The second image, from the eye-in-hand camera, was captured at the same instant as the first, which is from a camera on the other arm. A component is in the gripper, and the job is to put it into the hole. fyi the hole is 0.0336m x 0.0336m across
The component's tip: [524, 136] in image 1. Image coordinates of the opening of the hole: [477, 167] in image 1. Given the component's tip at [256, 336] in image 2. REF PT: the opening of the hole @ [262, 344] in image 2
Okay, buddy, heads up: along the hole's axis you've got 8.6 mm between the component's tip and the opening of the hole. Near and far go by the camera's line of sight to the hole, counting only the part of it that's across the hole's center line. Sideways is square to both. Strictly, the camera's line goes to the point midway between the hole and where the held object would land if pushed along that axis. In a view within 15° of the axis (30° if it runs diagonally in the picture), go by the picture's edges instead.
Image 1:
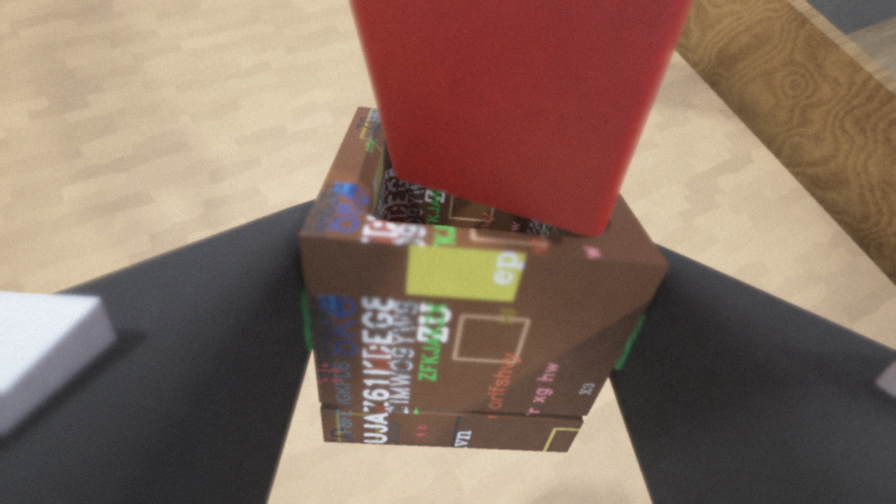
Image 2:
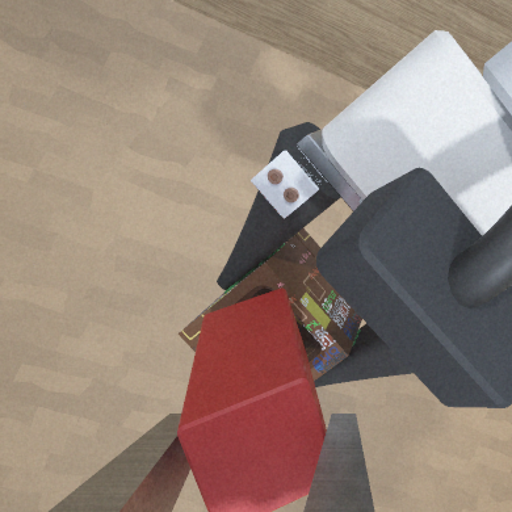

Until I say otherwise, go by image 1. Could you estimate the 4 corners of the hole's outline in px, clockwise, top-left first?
[387, 121], [553, 138], [604, 232], [362, 211]

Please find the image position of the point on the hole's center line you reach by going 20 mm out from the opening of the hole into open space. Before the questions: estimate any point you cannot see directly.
[499, 37]

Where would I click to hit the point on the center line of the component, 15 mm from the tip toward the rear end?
[533, 37]

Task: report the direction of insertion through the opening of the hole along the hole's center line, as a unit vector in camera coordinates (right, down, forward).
[-0.11, 0.79, 0.60]

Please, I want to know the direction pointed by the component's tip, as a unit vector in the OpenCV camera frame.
[0.08, 0.54, 0.84]

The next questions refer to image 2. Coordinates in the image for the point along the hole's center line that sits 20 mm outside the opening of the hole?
[240, 374]

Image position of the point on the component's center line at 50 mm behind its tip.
[260, 412]

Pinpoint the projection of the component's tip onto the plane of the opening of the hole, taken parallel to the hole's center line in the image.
[265, 325]

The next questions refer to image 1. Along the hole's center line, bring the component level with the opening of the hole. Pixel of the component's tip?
[512, 188]

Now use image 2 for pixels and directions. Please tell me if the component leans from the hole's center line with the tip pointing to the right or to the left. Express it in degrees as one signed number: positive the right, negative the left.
-15

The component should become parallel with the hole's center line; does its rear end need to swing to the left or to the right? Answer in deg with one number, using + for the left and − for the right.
+15

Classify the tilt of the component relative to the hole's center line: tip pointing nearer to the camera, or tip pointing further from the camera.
Further

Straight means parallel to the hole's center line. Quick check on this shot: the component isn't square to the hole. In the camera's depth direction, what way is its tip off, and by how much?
Away from the camera, 17°

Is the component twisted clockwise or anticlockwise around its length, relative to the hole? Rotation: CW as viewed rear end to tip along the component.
Clockwise

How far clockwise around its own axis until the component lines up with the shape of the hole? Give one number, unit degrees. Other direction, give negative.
-25

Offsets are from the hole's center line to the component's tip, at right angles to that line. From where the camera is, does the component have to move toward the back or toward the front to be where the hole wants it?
back

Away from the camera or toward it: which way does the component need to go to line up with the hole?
away

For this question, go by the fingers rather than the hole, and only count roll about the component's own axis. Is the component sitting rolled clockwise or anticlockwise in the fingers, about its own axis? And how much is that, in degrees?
Anticlockwise, 15 deg

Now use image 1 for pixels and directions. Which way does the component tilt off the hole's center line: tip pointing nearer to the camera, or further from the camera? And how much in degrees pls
Further, 22 deg

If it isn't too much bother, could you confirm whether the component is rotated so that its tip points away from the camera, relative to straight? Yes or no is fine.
Yes
